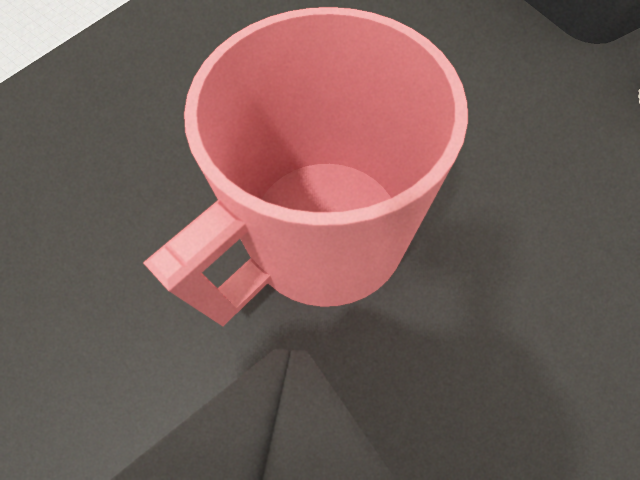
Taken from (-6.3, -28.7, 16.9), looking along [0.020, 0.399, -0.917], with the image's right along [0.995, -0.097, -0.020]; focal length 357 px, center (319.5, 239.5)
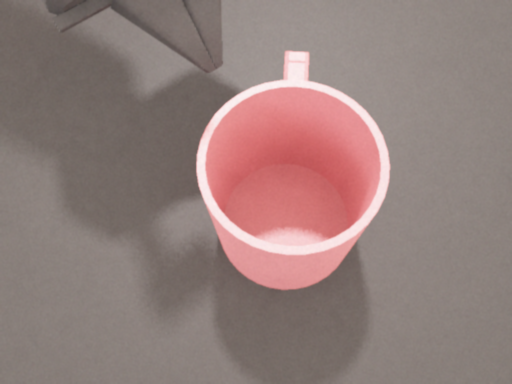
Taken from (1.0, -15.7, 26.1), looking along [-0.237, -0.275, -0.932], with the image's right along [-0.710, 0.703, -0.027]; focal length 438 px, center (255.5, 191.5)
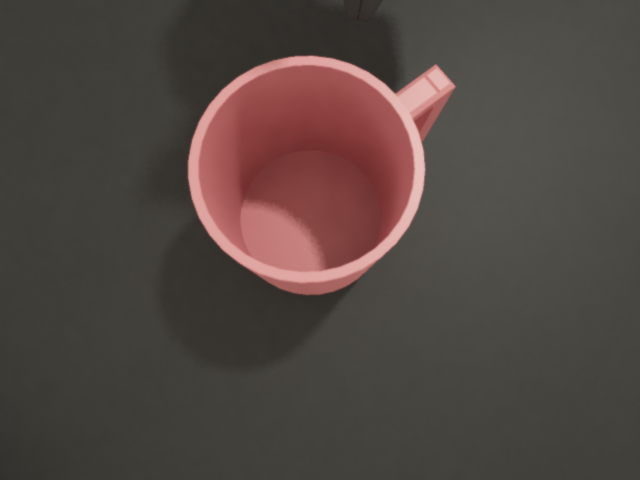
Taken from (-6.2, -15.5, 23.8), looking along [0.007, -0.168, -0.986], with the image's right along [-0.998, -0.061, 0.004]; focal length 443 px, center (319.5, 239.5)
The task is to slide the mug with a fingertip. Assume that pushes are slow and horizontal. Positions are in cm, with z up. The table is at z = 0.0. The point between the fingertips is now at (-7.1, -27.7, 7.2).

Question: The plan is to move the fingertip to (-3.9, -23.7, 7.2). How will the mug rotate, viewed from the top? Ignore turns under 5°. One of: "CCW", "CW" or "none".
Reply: CCW

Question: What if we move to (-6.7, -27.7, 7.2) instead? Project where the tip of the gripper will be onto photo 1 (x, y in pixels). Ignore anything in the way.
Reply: (306, 355)

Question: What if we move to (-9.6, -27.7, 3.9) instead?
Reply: (229, 373)
